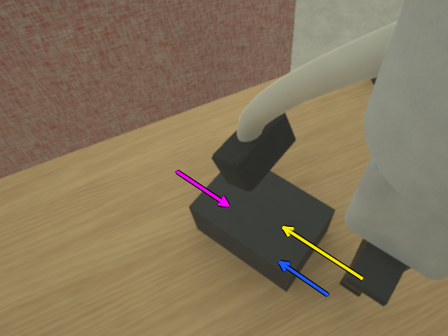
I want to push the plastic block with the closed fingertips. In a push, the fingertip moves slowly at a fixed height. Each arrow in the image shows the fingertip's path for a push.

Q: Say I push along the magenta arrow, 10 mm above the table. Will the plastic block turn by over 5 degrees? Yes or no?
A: No
